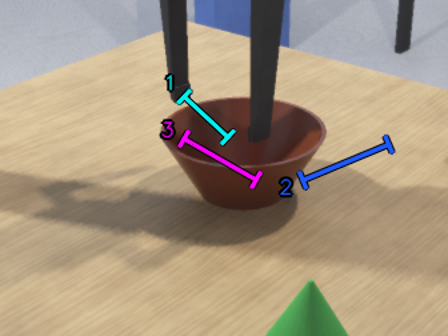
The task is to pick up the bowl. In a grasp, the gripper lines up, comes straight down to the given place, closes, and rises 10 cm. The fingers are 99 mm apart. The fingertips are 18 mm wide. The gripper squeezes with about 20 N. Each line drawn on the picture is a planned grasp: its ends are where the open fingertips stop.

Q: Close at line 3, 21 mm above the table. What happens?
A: It swings in the fingers, since they grip too far from its center of mass.
